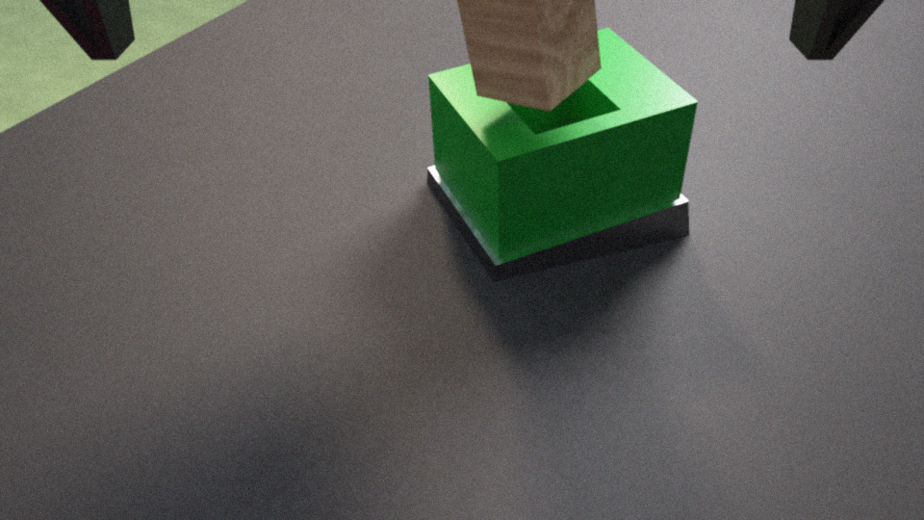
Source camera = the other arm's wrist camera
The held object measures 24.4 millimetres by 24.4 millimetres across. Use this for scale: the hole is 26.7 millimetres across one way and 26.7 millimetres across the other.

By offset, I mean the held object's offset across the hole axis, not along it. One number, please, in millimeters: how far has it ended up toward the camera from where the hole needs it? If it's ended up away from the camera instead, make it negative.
+5.6 mm
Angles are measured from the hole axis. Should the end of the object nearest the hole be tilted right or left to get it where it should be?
left
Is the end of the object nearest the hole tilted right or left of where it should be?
right
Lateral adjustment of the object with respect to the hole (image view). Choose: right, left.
Right
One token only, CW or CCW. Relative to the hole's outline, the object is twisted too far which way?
CCW
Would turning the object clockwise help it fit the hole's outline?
Yes.
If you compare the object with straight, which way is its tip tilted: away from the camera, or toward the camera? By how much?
Toward the camera, 5 degrees
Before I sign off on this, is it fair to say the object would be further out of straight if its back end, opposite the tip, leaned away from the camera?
Yes
